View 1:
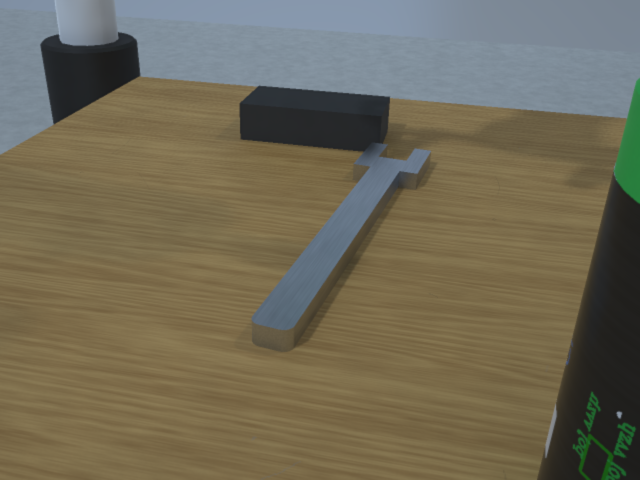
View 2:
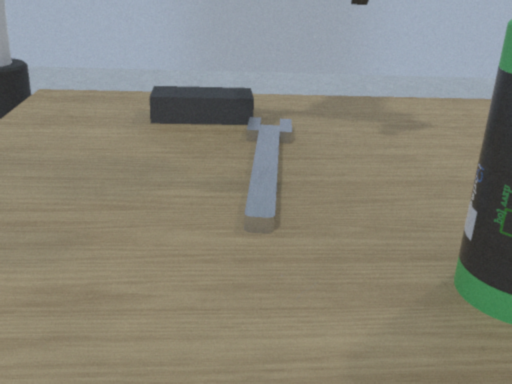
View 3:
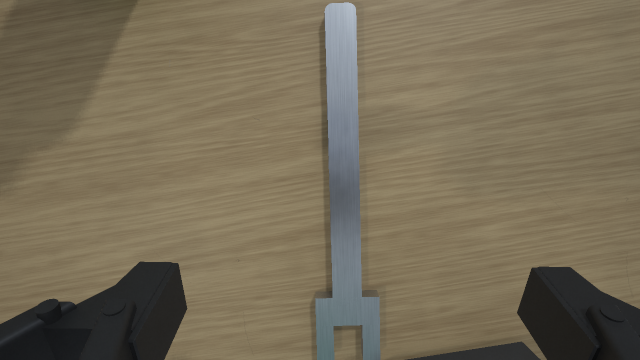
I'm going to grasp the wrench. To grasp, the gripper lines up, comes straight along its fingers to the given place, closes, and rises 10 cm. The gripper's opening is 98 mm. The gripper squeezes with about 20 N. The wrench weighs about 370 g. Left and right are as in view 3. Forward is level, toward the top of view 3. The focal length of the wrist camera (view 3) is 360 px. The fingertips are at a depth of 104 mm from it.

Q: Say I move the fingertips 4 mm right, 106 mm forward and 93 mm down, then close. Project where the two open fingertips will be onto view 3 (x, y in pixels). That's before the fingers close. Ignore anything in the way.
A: (252, 18) and (441, 21)

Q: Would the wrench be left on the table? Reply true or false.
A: true

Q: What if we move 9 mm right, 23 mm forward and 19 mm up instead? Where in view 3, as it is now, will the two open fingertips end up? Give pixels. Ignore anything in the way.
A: (187, 220) and (614, 225)

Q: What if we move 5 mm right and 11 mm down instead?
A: (211, 273) and (520, 277)
